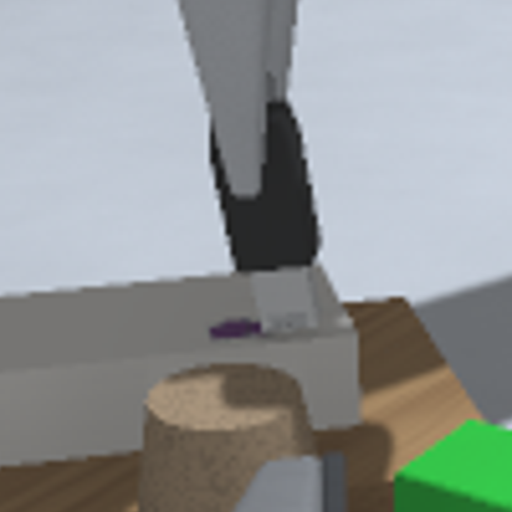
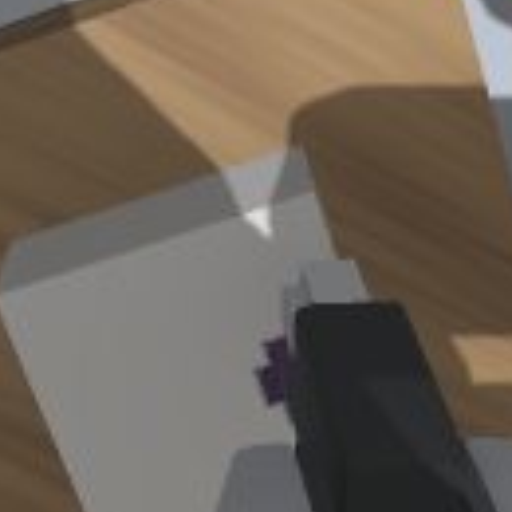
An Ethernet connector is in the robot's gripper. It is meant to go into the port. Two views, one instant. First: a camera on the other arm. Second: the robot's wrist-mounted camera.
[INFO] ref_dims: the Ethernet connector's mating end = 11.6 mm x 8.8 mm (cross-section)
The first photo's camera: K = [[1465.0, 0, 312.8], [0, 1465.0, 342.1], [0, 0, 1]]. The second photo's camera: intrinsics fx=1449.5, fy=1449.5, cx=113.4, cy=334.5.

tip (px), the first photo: (292, 322)
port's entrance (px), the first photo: (239, 330)
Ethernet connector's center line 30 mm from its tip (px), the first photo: (264, 189)
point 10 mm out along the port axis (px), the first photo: (236, 286)
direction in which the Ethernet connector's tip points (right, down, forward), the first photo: [0.18, 0.88, 0.45]
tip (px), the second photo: (325, 299)
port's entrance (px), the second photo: (303, 375)
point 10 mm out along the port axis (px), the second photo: (309, 408)
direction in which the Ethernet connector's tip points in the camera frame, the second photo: [-0.04, -0.51, 0.86]
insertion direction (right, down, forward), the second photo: [0.05, -0.40, 0.92]
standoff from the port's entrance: 3.0 mm
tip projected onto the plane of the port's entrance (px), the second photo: (323, 291)
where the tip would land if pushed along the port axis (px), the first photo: (293, 335)
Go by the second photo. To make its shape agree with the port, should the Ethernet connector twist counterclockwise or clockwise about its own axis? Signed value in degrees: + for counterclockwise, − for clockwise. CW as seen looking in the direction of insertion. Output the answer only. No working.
18
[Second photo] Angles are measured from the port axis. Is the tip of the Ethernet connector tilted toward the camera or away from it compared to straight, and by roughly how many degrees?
Toward the camera, 8°
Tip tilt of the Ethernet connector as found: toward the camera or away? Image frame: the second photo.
As found, the tip is tilted 8° toward the camera.
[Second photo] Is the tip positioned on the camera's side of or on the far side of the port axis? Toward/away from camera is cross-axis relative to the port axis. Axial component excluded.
camera's side
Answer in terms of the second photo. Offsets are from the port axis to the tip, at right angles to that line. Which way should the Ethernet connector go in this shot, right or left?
It should go left.
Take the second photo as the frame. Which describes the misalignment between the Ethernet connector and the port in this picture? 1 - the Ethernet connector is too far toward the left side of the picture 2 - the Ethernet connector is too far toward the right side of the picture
2
